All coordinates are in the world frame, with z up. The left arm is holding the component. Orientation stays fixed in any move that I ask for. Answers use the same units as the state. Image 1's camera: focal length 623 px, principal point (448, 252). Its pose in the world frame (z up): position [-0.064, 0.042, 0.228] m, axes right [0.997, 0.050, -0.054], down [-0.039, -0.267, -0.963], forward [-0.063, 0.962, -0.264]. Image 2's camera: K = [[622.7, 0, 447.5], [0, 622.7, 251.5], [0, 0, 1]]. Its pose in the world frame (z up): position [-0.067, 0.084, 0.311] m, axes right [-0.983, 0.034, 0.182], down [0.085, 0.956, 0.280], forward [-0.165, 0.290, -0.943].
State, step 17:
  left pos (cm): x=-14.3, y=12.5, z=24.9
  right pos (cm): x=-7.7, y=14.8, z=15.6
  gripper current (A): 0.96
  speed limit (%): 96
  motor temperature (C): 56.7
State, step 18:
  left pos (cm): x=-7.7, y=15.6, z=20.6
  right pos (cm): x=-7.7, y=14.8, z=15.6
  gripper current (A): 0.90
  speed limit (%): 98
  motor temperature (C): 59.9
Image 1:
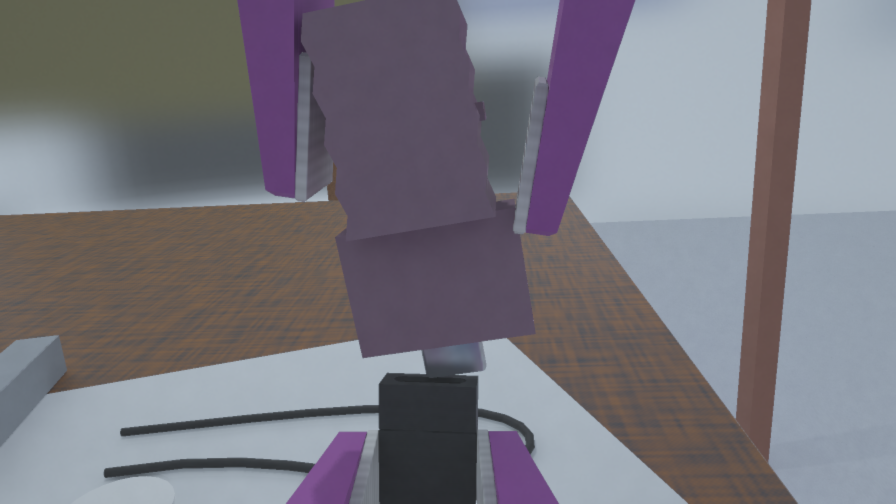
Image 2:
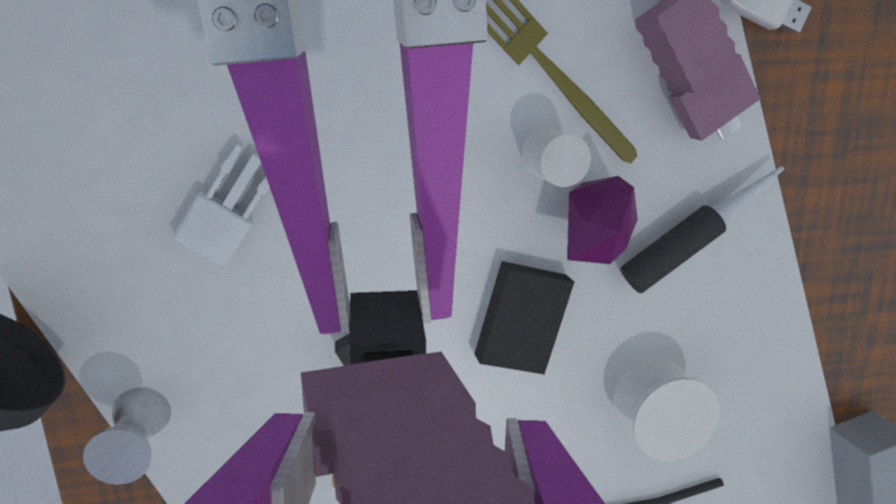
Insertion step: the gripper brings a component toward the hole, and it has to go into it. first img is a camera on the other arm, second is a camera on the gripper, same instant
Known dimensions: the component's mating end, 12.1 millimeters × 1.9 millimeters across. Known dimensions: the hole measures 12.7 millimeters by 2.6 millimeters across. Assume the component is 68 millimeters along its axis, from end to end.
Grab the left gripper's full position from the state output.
x=-7.7, y=15.6, z=20.6
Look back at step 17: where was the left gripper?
x=-14.3, y=12.5, z=24.9
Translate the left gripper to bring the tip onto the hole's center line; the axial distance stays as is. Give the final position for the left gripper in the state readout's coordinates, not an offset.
x=-8.2, y=15.5, z=20.7
